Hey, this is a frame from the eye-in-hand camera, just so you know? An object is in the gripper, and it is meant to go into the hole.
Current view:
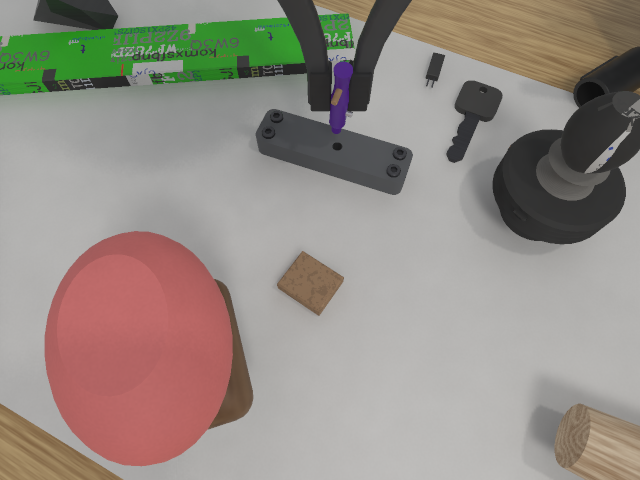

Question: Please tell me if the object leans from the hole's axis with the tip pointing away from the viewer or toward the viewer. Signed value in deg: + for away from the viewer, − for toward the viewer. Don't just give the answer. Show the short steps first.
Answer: If it were straight, the object would be seen about 39° from end-on
It's seen about 30° from end-on
Its back end leans 39 - 30 = 9° toward the viewer, so its tip points away from the viewer
Answer: 9
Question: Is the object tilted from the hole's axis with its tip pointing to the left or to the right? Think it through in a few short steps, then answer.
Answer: Tip at (336, 129)
30 mm back along its center line: (341, 83)
If it were straight, that would be at (339, 73)
The difference has a component of 3.0 px to the right
At about 2.97 px/mm, that's 3.0 / 2.97 = 1.0 mm
Its back end leans asin(1.0 / 30) = 2° that way, so its tip points to the left
Answer: Left
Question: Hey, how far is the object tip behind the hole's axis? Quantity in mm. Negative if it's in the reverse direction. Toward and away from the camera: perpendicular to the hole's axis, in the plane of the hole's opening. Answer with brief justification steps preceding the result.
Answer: Tip at (336, 129), hole at (337, 146)
Gap along the axis ≈ 11.5 mm
Pushed straight in, it lands at (335, 147)
Its miss has a component of 1.1 px toward the viewer
Scale that way ≈ 1.94 px/mm
Offset = 1.1 / 1.94 = 0.6 mm
Answer: -0.6
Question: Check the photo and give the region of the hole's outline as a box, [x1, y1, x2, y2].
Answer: [332, 142, 342, 150]
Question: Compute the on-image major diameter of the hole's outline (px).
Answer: 10
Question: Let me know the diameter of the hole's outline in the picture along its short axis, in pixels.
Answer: 8
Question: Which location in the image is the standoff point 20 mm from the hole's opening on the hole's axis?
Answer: (339, 114)
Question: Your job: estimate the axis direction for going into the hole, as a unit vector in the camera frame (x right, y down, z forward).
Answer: [0.00, 0.42, 0.91]
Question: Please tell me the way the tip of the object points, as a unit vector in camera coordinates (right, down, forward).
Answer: [-0.02, 0.28, 0.96]
